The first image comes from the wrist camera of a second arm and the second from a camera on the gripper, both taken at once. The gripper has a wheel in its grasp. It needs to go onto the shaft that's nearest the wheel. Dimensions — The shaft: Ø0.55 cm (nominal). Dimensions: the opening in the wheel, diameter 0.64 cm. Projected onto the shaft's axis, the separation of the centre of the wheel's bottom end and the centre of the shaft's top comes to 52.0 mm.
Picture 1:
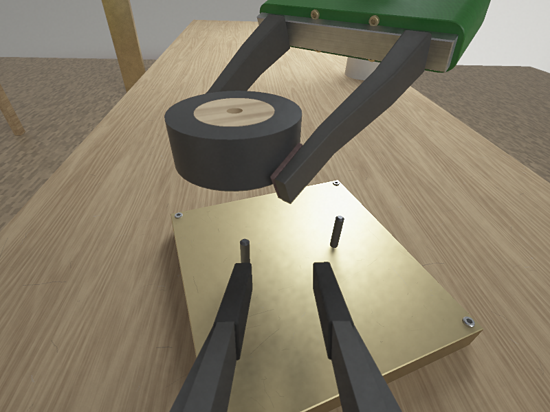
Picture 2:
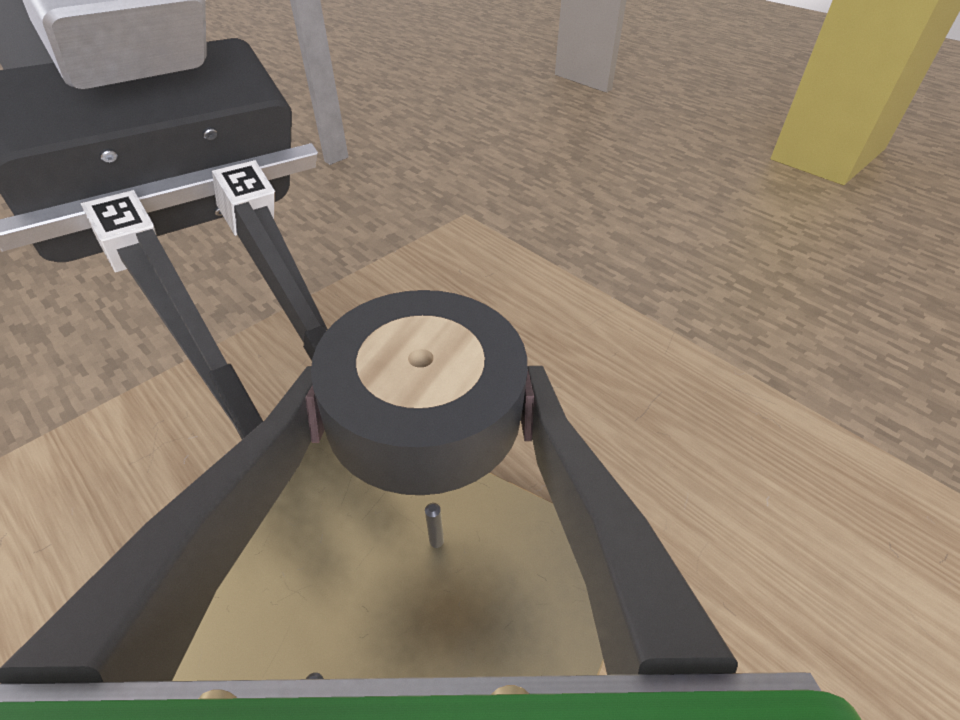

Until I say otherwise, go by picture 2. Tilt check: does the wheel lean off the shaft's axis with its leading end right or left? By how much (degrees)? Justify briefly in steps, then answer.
Leading end at [424, 411]
20 mm back along its center line: [421, 361]
If it were straight, that would be at [418, 361]
The difference has a component of 2.8 px right
At about 3.98 px/mm, that's 2.8 / 3.98 = 0.7 mm
Its back end leans asin(0.7 / 20) = 2° that way, so its leading end points left
Answer: Left, 2 deg
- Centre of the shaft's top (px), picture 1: [244, 240]
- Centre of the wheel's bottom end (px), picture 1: [238, 158]
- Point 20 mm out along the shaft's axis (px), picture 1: [243, 213]
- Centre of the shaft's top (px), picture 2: [432, 508]
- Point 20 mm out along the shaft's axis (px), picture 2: [428, 476]
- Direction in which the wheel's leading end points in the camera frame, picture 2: [-0.03, 0.69, 0.72]
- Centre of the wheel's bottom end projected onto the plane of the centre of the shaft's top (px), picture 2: [435, 505]
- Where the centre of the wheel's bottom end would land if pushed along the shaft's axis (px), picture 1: [242, 240]
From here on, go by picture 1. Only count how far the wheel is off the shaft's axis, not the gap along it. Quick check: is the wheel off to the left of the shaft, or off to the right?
It's off to the left.
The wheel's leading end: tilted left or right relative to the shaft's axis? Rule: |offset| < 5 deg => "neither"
neither
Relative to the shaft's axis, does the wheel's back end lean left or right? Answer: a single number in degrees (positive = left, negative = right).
1
